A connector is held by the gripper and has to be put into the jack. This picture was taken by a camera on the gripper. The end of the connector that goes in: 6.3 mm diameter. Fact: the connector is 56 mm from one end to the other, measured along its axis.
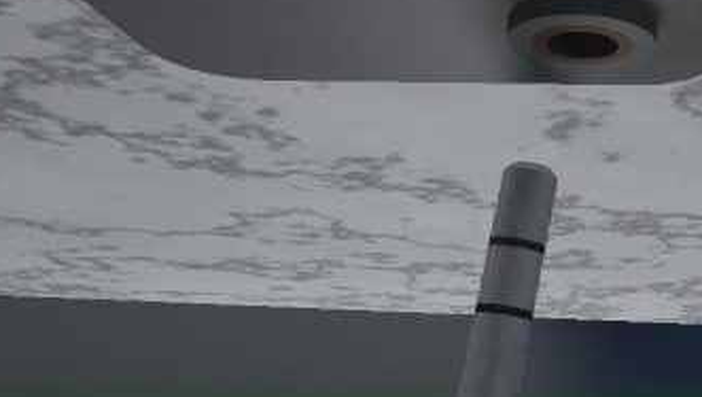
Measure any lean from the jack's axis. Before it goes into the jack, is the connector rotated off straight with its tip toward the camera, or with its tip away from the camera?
It's rotated with its tip toward the camera.

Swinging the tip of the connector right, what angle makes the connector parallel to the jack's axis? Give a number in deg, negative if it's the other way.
-8

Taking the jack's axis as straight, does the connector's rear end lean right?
No

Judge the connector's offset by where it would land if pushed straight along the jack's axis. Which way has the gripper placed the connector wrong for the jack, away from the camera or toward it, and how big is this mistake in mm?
Away from the camera, 28.7 mm.

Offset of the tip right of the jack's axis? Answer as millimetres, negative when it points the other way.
-4.5

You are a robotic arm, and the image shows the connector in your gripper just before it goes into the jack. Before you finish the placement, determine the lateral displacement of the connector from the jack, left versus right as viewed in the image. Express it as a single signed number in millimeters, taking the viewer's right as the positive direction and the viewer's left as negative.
-4.5 mm

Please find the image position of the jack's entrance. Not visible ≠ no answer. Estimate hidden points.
x=582, y=45

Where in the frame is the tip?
x=532, y=167

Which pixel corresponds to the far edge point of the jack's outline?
x=581, y=58

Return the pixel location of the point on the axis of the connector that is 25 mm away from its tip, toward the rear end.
x=490, y=385

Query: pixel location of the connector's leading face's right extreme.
x=551, y=170

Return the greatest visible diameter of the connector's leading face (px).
39 px

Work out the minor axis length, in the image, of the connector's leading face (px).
9 px

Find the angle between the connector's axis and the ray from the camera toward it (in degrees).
77°

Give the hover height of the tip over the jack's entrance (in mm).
3.9 mm

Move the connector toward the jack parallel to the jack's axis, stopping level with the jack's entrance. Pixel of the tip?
x=534, y=134
